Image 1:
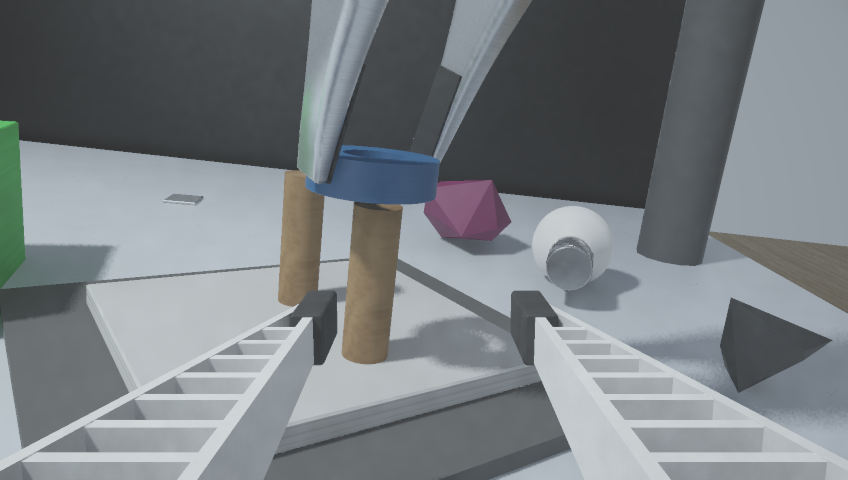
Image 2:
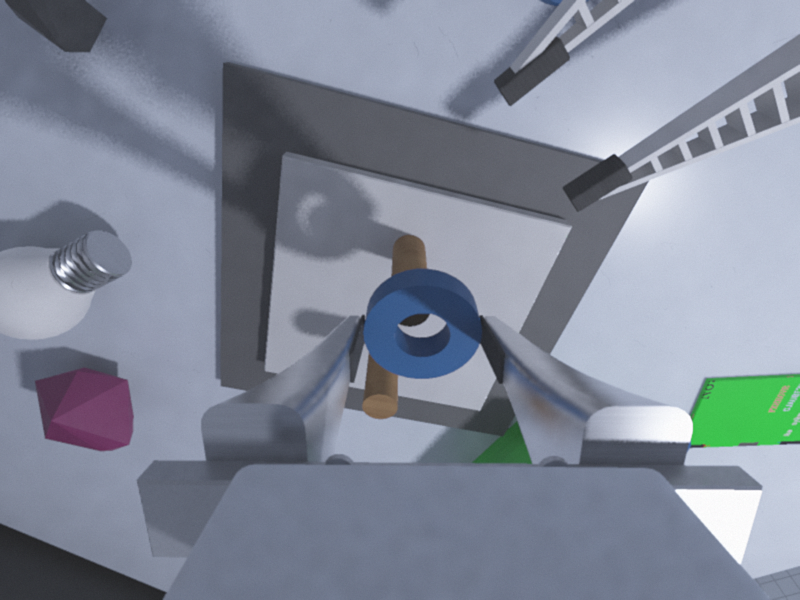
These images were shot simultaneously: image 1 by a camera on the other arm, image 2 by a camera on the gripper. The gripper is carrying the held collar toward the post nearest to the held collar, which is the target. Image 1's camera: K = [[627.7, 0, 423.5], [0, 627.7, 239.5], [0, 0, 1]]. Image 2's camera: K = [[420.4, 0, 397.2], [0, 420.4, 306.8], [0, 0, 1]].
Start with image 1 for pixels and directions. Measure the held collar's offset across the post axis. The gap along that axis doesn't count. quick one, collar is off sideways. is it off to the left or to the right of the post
to the left

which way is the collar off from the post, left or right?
left

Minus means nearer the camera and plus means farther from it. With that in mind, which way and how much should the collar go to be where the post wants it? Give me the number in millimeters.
+3.5 mm

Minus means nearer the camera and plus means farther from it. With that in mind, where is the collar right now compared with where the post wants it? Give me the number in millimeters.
-3.5 mm

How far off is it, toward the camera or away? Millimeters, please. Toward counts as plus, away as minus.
+3.5 mm
